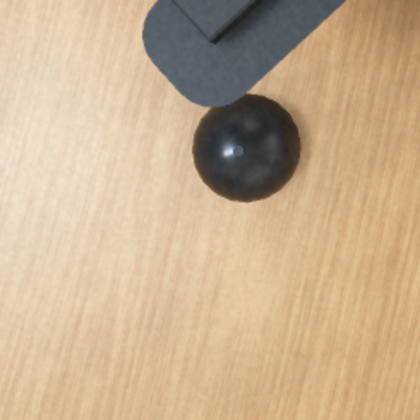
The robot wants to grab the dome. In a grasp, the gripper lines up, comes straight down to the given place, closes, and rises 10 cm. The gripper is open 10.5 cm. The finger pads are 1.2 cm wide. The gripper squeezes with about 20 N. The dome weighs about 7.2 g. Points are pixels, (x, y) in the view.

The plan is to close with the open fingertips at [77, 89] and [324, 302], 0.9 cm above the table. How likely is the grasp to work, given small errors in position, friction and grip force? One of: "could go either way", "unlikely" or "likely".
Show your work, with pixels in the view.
Way in: clear.
The fingers overlap it by 0.3 cm from their tips.
They only catch its edge, so the first finger pushes it aside.
Answer: unlikely
